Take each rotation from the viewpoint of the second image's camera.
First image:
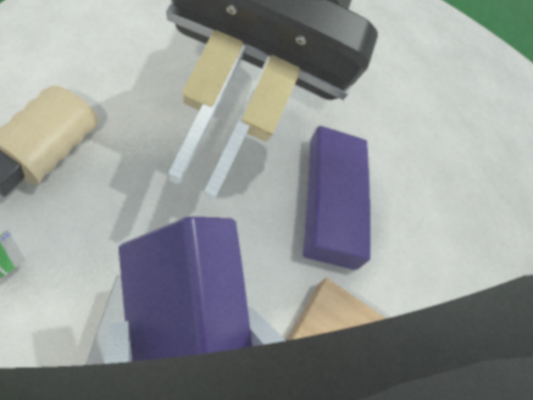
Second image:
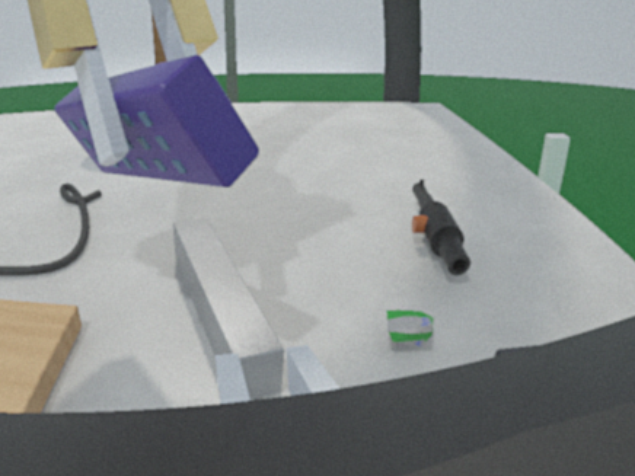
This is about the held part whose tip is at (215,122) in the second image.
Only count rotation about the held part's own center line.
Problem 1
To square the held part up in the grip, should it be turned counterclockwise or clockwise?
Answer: Clockwise
